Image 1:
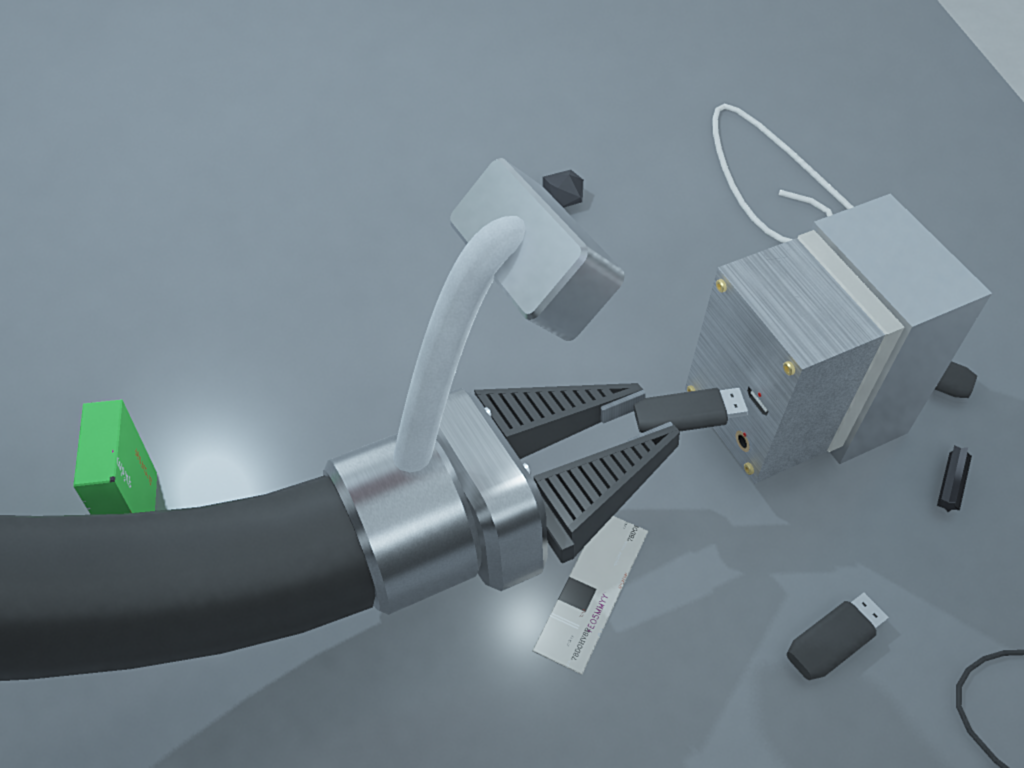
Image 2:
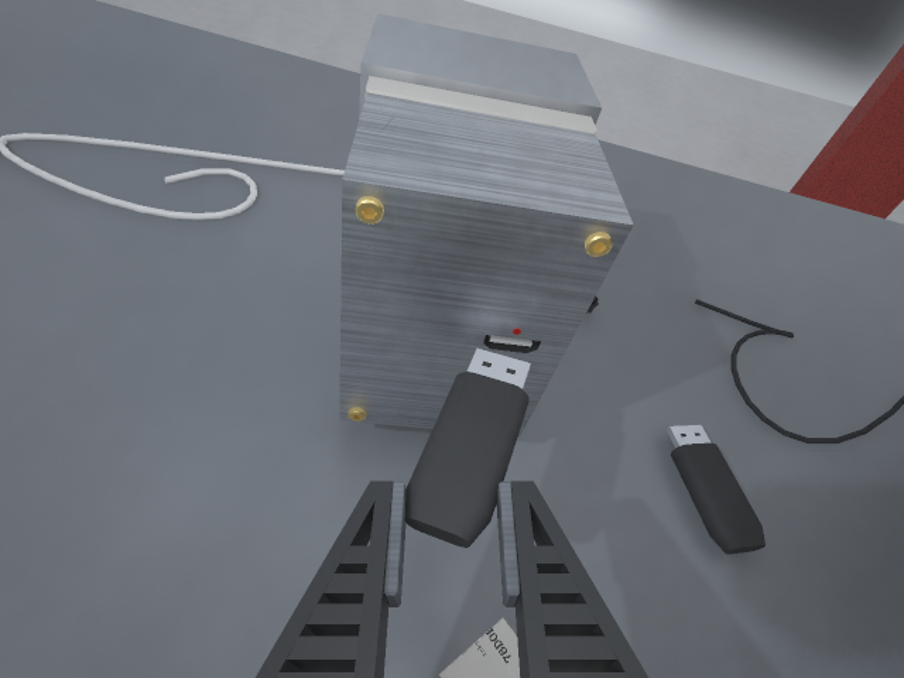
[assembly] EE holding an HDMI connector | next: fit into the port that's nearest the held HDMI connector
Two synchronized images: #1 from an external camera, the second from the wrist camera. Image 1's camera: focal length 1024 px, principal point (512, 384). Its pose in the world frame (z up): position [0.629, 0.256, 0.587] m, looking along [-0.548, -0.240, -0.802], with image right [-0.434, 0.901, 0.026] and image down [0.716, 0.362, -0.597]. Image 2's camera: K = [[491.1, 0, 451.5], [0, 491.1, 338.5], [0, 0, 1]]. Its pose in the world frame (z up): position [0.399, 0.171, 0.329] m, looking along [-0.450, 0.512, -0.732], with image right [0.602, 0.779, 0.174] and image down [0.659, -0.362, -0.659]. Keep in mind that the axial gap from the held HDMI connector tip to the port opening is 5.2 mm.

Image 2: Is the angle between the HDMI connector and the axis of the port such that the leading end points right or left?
right

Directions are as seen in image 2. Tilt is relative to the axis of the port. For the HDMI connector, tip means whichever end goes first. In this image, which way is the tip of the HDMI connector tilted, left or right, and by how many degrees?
Right, 21 degrees

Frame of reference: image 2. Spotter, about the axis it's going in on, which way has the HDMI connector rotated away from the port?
Counterclockwise
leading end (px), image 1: (743, 402)
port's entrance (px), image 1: (757, 402)
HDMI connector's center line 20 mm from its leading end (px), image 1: (696, 409)
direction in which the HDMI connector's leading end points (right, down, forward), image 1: [0.99, -0.14, 0.01]
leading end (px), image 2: (503, 360)
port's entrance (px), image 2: (511, 344)
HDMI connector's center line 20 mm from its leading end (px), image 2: (478, 425)
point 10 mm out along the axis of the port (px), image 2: (514, 375)
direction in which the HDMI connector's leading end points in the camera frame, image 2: [0.35, -0.73, 0.59]
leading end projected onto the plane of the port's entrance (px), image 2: (501, 344)
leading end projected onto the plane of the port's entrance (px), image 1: (753, 398)

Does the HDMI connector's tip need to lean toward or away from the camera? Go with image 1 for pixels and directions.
It needs to lean away from the camera.

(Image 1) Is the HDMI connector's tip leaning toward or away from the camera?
It's leaning toward the camera.
